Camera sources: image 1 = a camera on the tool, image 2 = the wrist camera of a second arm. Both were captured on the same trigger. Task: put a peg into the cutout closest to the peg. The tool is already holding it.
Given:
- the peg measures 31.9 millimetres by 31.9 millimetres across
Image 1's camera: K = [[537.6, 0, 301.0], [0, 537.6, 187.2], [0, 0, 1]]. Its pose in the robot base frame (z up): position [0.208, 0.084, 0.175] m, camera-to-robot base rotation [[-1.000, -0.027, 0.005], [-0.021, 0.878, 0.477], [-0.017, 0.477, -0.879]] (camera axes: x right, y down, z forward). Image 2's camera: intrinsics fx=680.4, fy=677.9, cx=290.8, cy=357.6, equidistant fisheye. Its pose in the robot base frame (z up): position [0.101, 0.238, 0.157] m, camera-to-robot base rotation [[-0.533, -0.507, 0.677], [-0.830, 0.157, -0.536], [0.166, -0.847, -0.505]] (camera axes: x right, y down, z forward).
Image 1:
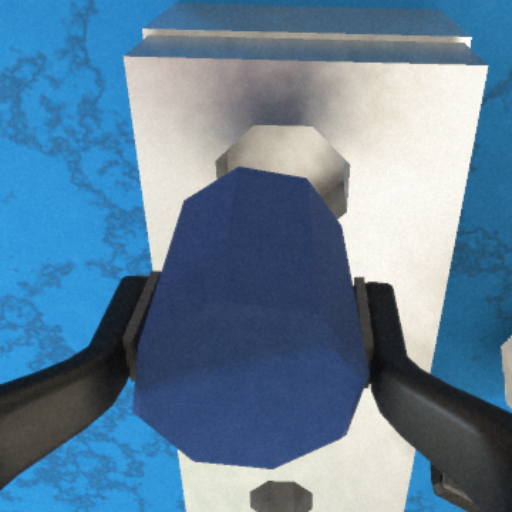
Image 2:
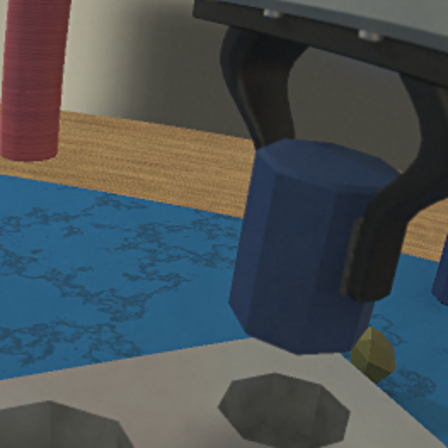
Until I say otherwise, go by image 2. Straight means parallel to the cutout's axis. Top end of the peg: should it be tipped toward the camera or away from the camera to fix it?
away
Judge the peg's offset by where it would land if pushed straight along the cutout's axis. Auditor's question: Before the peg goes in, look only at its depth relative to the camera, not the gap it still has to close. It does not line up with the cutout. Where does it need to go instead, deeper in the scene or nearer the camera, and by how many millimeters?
Nearer the camera, 3.7 mm
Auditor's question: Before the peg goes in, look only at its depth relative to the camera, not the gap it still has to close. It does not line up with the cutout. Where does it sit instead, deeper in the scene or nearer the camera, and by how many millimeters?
Deeper in the scene, 3.7 mm
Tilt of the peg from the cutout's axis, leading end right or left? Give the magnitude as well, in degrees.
Left, 1.9 degrees
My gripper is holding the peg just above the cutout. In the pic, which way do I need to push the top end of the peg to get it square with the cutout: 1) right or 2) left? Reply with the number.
2
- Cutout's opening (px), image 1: (282, 187)
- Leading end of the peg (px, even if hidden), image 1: (258, 237)
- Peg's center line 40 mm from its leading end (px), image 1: (249, 394)
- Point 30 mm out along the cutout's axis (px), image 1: (275, 259)
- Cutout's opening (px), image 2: (285, 409)
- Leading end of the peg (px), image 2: (297, 319)
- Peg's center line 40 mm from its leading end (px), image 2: (333, 165)
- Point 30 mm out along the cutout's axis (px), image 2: (306, 306)
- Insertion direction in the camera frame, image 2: [-0.17, 0.85, 0.50]
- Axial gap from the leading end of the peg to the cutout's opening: 24.3 mm
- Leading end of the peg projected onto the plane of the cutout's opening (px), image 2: (281, 400)
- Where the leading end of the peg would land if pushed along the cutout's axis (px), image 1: (267, 182)
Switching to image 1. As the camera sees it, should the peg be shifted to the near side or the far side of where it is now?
the far side
